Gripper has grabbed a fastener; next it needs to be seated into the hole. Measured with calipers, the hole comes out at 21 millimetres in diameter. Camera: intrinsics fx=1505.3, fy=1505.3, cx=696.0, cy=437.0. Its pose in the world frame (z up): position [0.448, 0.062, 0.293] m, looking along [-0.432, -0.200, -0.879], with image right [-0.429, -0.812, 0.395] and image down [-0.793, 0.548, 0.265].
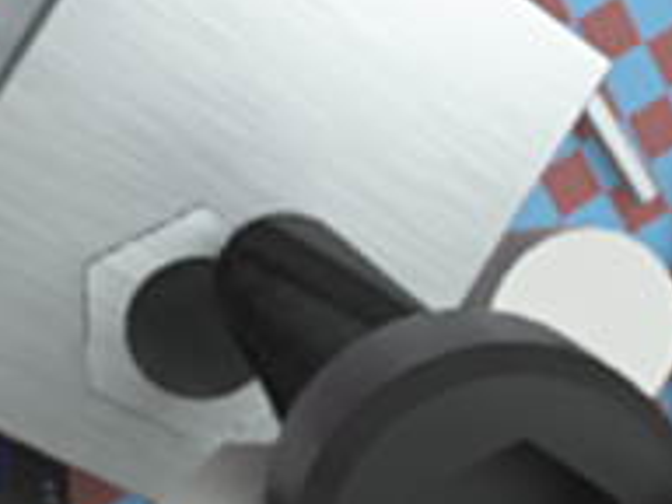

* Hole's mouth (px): (202, 329)
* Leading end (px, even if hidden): (284, 280)
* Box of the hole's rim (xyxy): [124, 255, 278, 400]
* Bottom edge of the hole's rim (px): (209, 400)
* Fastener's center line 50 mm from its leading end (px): (350, 360)
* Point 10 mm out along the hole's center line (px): (210, 343)
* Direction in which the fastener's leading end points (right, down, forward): [-0.39, -0.27, 0.88]
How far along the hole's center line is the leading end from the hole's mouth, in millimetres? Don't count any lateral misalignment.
Unclear when looking along the axis: about 0 to 16 mm. A side view would settle it.
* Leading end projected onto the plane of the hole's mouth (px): (276, 271)
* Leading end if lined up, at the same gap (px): (208, 339)
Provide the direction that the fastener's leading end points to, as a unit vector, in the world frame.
[0.00, -0.01, -1.00]
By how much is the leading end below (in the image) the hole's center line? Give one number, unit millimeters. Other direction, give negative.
-7.4
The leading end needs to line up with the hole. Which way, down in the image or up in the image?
Down
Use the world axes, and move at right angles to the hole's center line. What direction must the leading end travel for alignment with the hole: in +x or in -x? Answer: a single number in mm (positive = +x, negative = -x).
-1.5
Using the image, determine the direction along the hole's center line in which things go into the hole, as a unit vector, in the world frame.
[0.00, 0.00, -1.00]
